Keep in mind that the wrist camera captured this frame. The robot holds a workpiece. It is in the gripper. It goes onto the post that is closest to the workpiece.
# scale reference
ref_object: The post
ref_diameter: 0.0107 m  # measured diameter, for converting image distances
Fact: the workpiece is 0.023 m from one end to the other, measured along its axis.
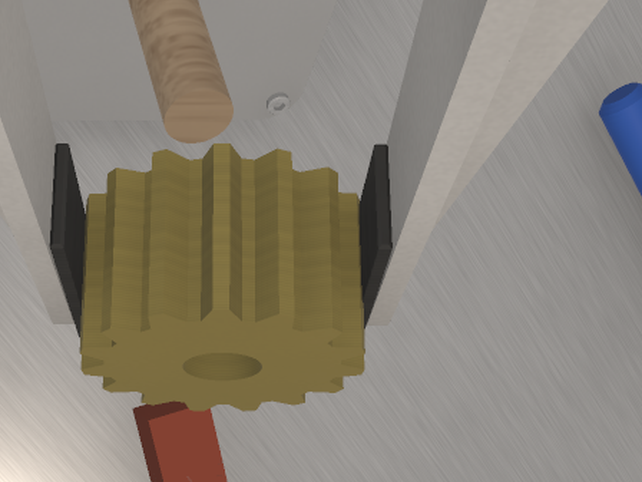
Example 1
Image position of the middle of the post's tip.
[198, 117]

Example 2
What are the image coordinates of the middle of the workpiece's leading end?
[223, 218]

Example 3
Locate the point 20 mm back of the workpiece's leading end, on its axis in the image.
[222, 345]

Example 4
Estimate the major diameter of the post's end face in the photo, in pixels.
71 px

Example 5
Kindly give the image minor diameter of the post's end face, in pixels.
51 px

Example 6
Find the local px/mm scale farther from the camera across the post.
4.8

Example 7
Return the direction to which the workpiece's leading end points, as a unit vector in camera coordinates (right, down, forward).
[0.01, -0.96, 0.29]

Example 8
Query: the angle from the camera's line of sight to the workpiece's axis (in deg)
62°

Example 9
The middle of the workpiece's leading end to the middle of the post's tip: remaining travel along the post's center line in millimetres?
15.9 mm

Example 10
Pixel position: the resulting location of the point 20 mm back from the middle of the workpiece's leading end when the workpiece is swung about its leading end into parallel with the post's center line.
[256, 329]

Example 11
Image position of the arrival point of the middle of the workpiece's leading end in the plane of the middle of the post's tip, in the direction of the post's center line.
[198, 138]

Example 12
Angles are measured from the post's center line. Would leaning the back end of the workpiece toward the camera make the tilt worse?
No

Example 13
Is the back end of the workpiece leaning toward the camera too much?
No

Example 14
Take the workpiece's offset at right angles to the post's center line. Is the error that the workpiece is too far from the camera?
Yes

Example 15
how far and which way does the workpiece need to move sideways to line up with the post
1.0 mm right

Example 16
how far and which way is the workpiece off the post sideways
1.0 mm left

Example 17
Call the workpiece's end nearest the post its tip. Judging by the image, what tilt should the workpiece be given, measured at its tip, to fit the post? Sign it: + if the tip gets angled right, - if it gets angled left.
-15°

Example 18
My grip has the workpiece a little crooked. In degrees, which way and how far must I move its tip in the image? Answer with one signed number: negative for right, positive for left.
15°
